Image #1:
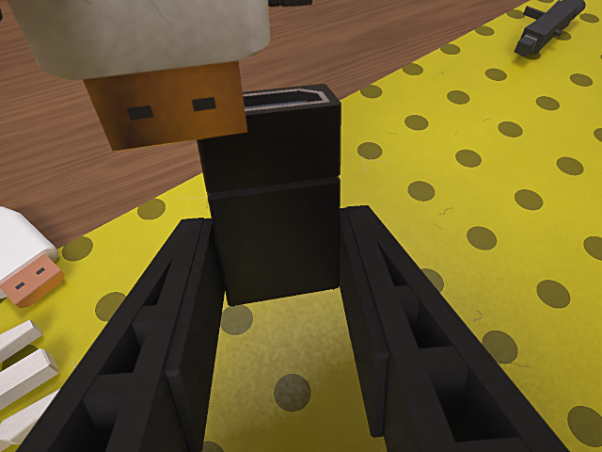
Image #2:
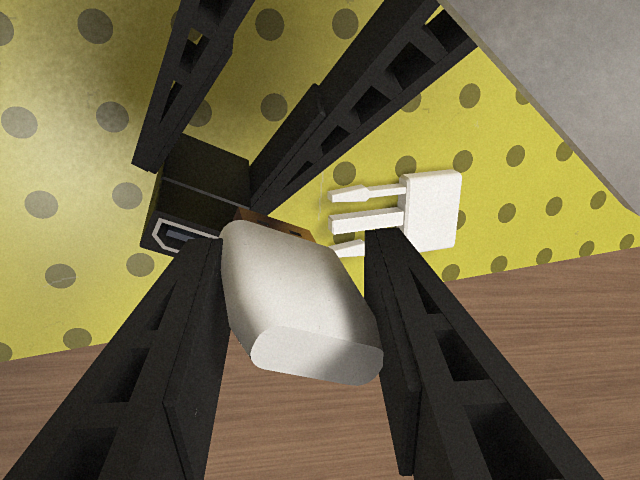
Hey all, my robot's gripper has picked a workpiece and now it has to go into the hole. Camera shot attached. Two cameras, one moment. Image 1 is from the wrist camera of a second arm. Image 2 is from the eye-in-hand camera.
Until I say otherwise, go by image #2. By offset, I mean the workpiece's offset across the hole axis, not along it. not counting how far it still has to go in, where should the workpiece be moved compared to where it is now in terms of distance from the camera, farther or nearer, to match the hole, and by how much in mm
farther, 4.5 mm
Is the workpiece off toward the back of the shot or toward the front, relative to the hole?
Toward the front
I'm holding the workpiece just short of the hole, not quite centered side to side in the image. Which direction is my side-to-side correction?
Leftward.
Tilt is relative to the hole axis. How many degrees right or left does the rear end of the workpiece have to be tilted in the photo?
6° left.
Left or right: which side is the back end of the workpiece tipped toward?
Right
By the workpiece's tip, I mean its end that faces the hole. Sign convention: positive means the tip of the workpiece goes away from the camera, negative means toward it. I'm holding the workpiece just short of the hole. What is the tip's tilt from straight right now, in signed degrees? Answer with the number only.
12
